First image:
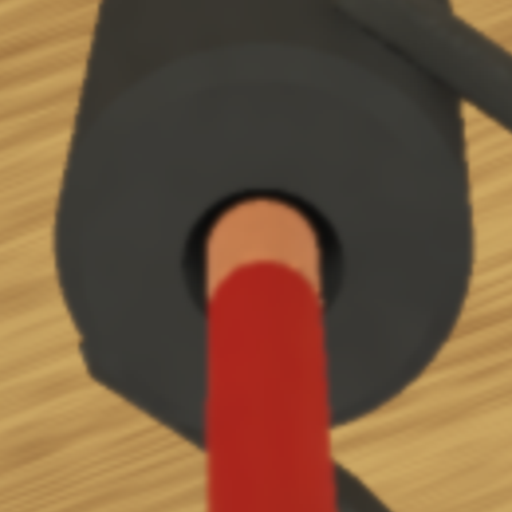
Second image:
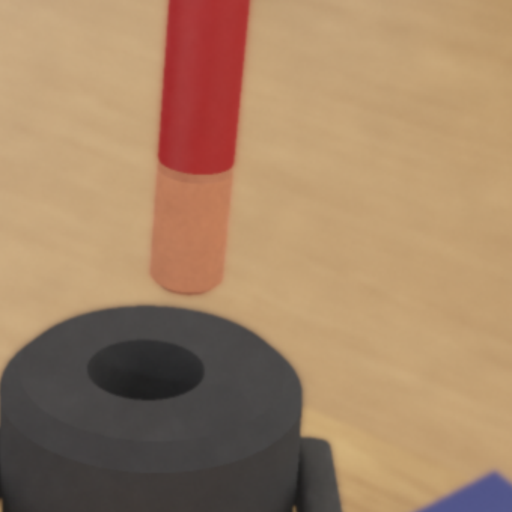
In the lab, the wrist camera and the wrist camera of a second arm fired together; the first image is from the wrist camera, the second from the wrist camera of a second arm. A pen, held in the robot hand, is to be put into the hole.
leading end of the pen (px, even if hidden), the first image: [262, 248]
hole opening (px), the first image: [263, 265]
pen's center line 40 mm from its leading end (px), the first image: [269, 450]
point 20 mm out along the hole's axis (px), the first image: [257, 362]
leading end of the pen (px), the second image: [185, 282]
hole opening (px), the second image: [146, 368]
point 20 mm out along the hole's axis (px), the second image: [151, 195]
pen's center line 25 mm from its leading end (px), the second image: [204, 55]
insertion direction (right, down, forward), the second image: [-0.04, 0.91, 0.42]
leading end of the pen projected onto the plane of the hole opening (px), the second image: [182, 357]
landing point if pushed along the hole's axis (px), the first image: [264, 207]
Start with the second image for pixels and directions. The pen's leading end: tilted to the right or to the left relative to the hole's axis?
left
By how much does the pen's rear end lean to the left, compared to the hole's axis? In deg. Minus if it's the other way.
-2.1
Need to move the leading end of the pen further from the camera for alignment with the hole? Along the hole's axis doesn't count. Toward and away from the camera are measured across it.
no
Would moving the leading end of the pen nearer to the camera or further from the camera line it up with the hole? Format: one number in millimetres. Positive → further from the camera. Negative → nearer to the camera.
-2.6
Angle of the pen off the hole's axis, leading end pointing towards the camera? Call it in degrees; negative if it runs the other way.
-0.7
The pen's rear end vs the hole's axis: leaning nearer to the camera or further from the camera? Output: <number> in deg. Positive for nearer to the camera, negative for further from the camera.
0.7
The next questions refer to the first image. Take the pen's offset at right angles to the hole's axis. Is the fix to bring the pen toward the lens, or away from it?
Away from the lens, 4.7 mm.
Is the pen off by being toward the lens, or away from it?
Toward the lens, 4.7 mm.
